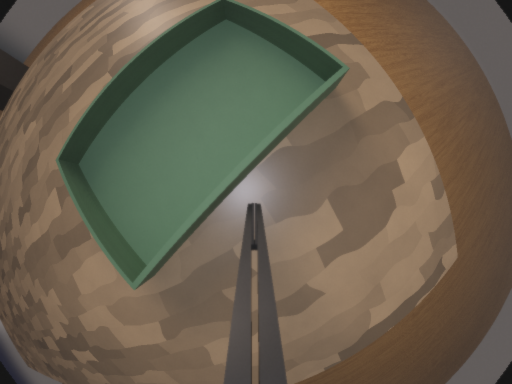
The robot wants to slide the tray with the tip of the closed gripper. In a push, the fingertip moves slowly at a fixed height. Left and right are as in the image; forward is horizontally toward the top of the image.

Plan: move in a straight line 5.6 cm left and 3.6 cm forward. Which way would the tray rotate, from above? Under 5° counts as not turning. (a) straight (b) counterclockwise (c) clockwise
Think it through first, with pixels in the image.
The push goes from [254, 206] to [172, 152].
In the image, it goes mostly left.
The center of mass is at [180, 113].
The push's line passes below the center of mass.
Pushing left, below the center of mass, turns it clockwise.
Answer: c

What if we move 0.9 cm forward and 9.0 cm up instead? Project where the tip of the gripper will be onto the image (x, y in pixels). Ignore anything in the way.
[254, 167]

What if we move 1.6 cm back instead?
[254, 232]
